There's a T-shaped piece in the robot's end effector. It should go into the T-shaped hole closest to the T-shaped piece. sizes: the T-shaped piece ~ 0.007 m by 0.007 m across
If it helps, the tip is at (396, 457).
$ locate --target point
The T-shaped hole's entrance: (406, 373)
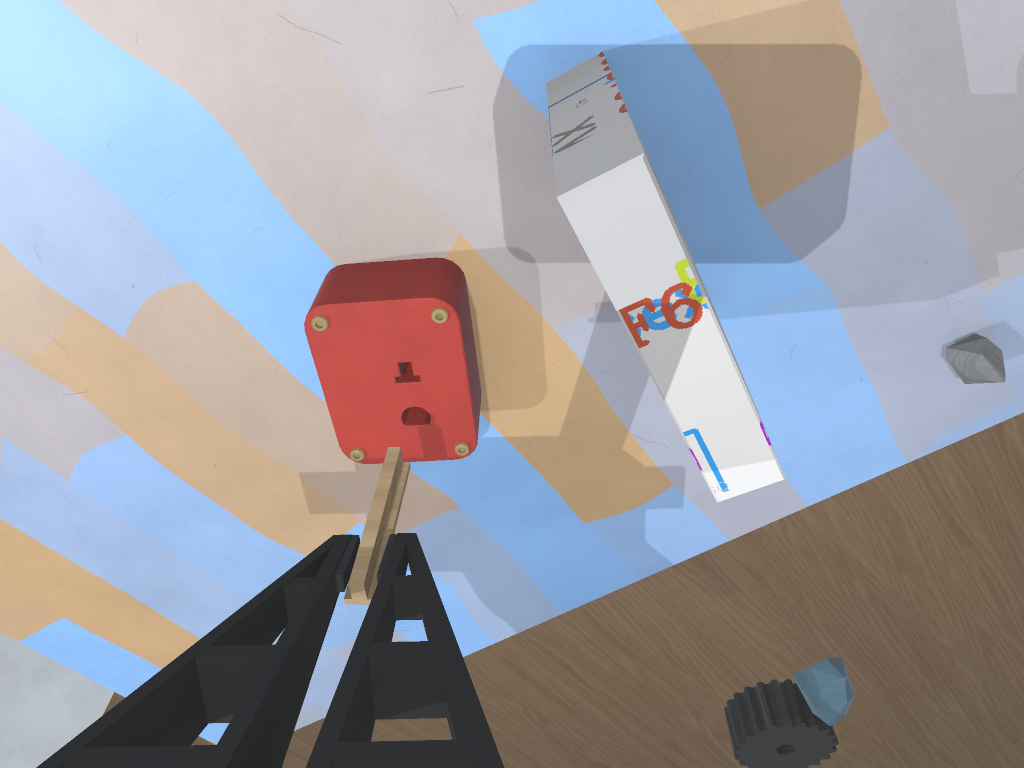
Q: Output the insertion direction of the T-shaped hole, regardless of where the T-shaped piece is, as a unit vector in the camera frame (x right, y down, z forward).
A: [0.02, -0.59, 0.81]
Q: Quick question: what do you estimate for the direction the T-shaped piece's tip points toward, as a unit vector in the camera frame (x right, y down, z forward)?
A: [0.05, -0.59, 0.81]
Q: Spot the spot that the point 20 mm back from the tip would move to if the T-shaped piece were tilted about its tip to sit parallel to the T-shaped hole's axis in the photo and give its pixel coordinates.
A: (384, 512)
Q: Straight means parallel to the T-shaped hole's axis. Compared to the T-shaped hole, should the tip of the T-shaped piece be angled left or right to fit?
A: Left.
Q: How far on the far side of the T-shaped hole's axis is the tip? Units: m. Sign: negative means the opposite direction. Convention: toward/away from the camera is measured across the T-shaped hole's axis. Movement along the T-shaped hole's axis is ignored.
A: 0.000
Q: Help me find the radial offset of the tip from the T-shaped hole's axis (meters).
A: 0.002
